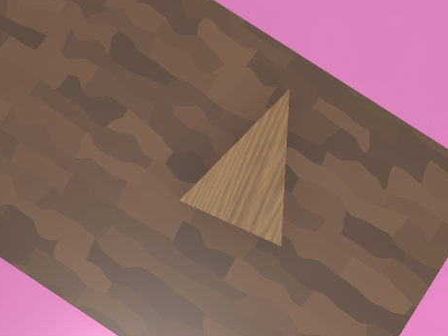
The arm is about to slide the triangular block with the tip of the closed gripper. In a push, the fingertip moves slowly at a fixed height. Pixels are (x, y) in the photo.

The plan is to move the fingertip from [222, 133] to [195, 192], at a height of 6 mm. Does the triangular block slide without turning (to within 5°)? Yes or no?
No
